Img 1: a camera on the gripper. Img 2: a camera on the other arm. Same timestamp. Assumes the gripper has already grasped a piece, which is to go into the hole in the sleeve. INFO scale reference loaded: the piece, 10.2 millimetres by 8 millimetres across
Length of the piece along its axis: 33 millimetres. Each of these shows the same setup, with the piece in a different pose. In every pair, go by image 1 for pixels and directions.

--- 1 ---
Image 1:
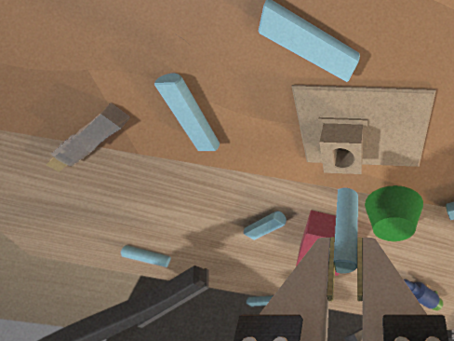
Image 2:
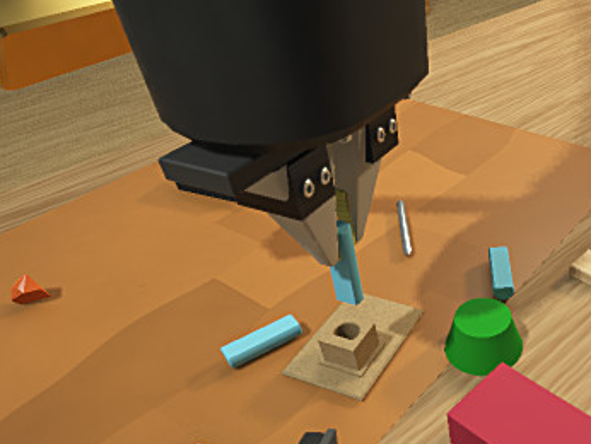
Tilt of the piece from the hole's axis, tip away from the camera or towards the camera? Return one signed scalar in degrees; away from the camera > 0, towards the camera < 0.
-1
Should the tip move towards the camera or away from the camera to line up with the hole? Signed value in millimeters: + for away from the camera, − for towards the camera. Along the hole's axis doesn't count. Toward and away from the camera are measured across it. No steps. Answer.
-3.7
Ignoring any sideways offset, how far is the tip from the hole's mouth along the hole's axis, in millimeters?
16.6 mm

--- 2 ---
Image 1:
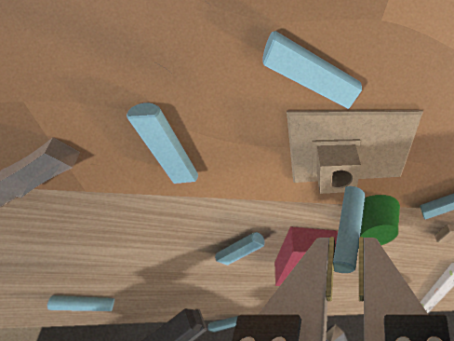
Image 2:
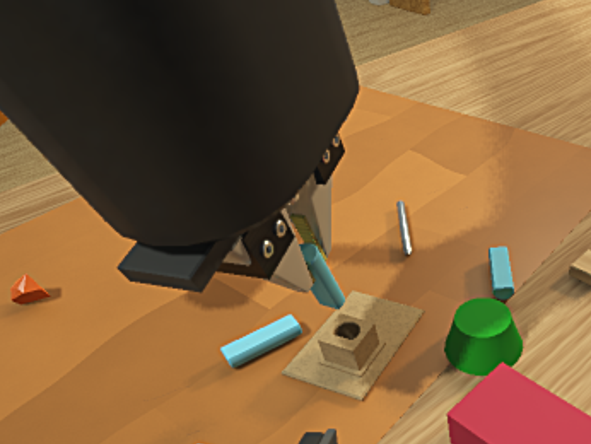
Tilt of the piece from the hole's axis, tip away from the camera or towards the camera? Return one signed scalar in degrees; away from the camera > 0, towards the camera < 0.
-1
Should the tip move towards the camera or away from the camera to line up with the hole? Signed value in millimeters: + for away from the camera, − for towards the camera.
4.4
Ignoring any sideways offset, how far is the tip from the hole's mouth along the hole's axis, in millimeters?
12.3 mm
